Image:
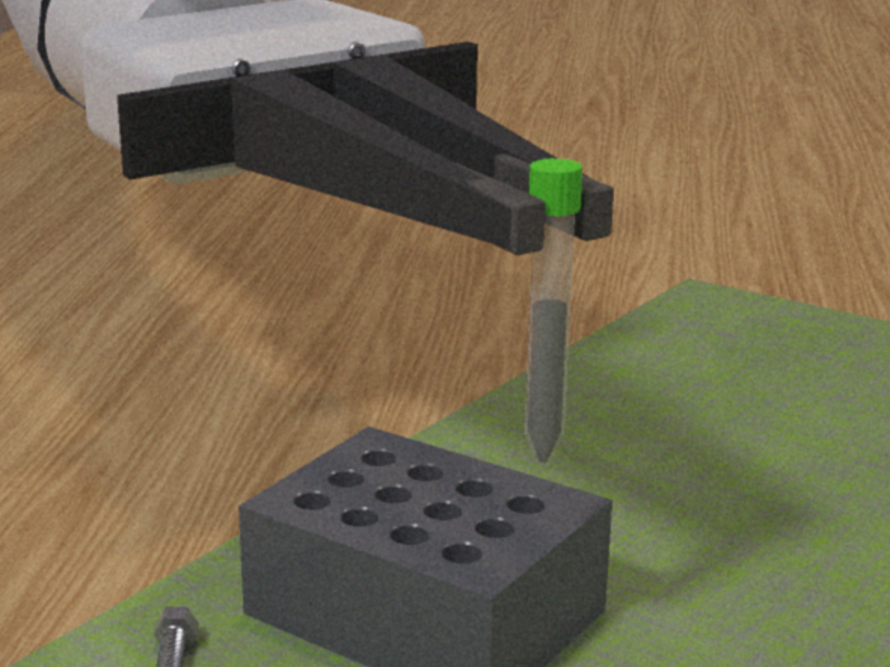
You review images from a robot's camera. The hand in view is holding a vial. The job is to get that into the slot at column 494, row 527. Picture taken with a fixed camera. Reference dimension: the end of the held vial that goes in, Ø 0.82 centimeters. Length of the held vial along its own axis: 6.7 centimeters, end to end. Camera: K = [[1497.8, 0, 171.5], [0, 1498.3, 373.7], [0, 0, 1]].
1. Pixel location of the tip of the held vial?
[542, 463]
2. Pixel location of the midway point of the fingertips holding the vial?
[565, 221]
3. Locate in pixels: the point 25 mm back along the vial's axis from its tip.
[547, 358]
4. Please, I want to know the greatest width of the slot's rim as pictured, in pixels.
40
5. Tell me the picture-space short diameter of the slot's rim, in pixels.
19
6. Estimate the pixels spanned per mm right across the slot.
4.4
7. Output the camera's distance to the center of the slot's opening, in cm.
35.8 cm
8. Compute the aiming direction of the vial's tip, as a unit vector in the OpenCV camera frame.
[0.06, 0.91, 0.40]
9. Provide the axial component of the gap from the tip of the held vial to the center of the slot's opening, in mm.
23.1
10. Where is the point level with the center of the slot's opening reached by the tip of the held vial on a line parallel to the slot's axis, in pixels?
[538, 556]
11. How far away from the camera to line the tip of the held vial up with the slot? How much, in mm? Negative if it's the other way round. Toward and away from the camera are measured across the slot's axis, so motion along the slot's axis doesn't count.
11.8
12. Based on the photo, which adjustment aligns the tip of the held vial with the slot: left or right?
left
